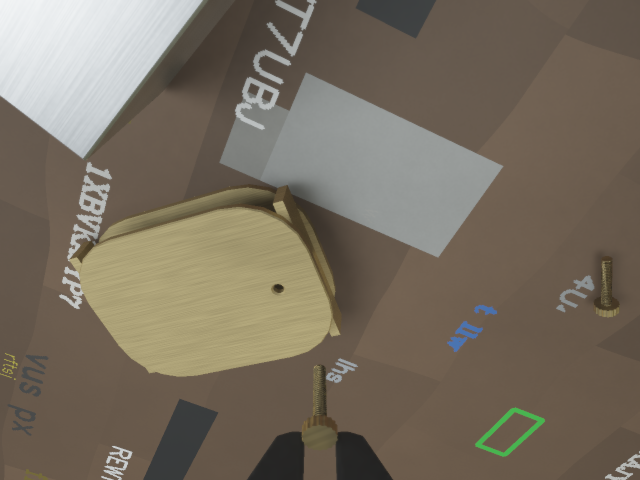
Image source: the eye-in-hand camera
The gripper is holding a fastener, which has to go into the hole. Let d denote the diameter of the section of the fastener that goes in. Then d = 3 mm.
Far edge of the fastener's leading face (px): (318, 373)
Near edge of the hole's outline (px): (279, 285)
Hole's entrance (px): (278, 289)
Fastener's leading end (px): (319, 369)
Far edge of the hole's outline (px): (277, 293)
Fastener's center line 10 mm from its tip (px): (319, 401)
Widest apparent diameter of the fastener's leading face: 13 px
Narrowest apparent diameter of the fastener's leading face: 10 px
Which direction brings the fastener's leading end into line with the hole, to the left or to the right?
Left
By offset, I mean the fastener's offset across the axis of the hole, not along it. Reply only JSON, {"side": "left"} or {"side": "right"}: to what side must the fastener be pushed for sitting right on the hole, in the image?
{"side": "left"}
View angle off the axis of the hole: 39°
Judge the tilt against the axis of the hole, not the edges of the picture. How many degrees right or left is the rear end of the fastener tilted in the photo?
4° right.
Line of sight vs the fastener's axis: 42°
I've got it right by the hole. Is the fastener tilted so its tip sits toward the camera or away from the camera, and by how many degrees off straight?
Tip away from the camera, 5°
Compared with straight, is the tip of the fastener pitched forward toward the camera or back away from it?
The tip is pitched back away from the camera.
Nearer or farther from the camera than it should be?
nearer
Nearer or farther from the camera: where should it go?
farther
